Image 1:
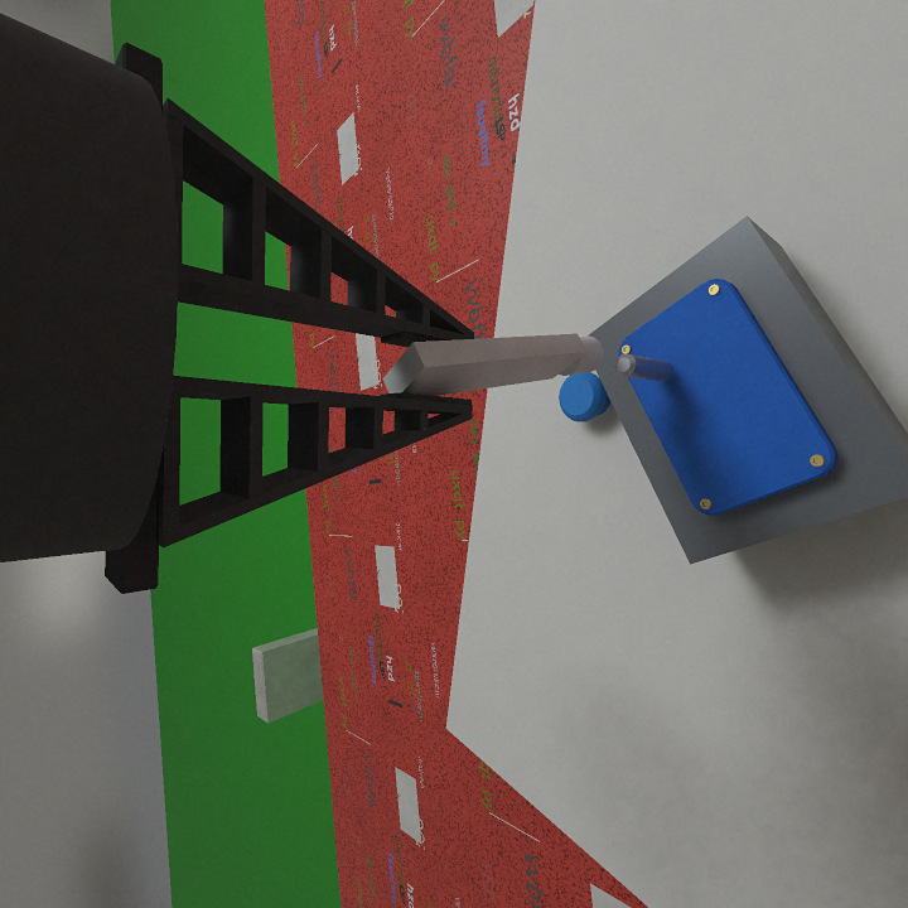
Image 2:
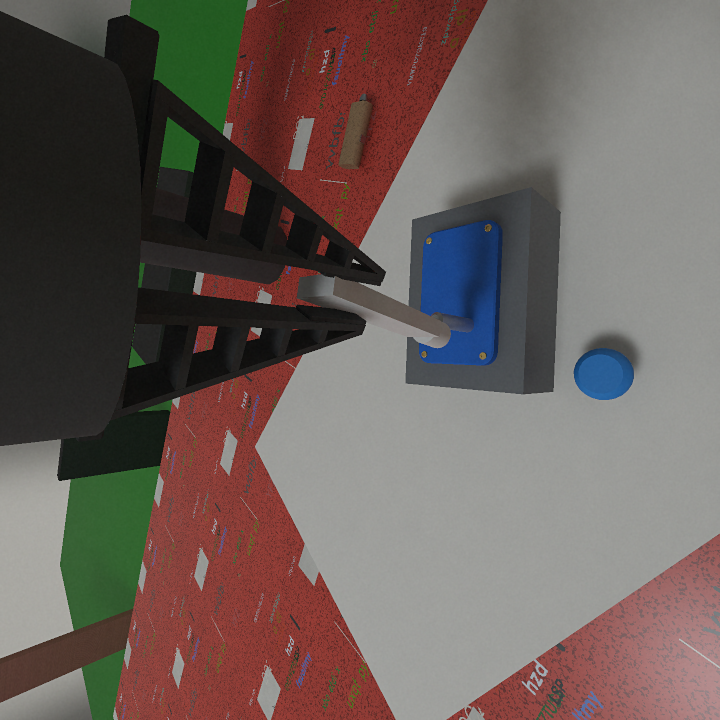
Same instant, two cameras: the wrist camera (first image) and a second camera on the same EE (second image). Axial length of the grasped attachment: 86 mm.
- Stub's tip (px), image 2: (434,319)

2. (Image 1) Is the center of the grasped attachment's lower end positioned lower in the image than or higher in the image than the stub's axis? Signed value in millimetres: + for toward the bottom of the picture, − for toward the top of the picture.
-1.6
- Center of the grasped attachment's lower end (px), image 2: (438,335)
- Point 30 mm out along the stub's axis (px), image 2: (398,313)

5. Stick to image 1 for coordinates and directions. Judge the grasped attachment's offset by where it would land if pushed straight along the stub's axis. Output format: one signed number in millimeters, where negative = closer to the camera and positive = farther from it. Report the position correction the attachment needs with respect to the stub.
-11.3

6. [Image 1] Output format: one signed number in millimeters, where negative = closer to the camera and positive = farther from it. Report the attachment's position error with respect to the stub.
11.3
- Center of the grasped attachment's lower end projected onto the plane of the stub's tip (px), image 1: (597,356)
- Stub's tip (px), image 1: (623,364)
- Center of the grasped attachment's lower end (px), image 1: (587,354)
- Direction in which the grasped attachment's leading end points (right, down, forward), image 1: [0.74, -0.18, 0.65]
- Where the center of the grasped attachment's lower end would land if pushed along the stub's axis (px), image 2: (446,336)
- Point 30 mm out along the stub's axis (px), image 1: (578,357)
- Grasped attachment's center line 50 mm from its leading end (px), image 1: (497,363)
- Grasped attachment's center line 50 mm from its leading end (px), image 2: (379,311)

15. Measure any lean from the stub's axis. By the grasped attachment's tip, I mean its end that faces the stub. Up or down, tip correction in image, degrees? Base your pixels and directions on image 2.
Up 7°

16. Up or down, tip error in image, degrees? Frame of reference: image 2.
Down 7°
